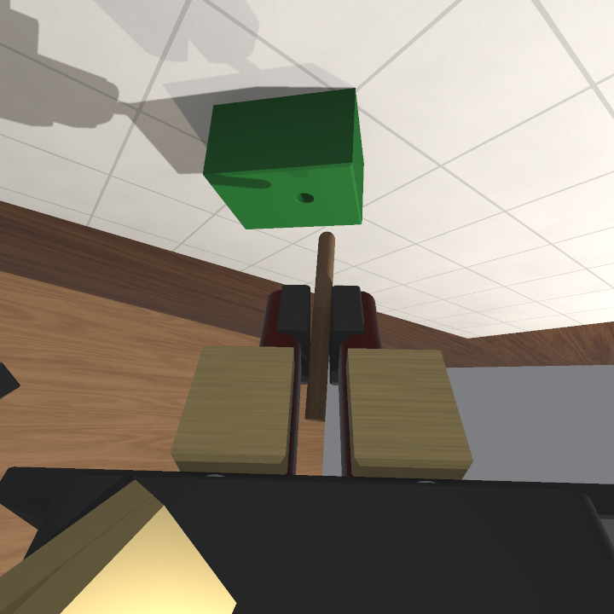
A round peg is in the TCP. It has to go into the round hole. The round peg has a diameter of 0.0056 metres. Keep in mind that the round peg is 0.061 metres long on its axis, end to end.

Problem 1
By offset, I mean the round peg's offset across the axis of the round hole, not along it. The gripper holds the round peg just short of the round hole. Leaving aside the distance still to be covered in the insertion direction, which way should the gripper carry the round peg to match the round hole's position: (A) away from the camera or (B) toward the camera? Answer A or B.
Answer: A
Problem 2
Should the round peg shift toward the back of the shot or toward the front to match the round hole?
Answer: Toward the back
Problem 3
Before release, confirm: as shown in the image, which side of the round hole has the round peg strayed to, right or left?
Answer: Right
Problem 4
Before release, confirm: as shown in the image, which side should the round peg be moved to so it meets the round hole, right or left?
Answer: Left
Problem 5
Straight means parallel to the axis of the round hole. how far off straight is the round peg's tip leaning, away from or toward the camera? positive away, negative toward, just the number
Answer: +9°
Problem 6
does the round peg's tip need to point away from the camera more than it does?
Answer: no
